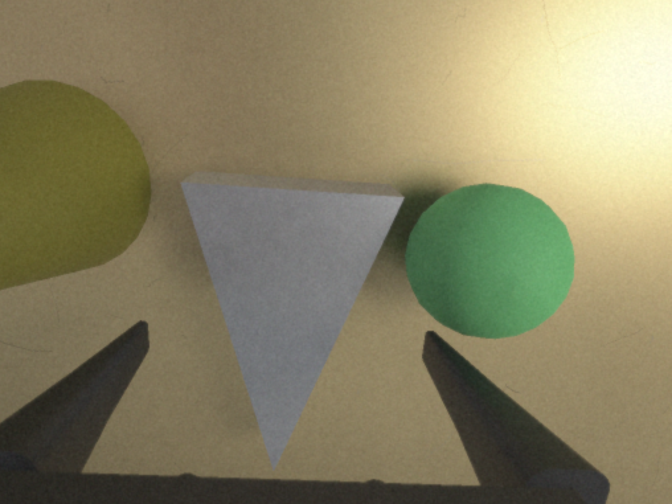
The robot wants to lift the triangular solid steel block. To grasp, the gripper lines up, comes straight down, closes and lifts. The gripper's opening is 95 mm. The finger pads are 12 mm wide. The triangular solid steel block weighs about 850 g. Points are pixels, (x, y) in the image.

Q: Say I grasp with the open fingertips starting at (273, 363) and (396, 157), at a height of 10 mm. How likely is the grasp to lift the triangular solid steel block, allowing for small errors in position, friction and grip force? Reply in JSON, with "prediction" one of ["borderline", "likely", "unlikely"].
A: {"prediction": "unlikely"}
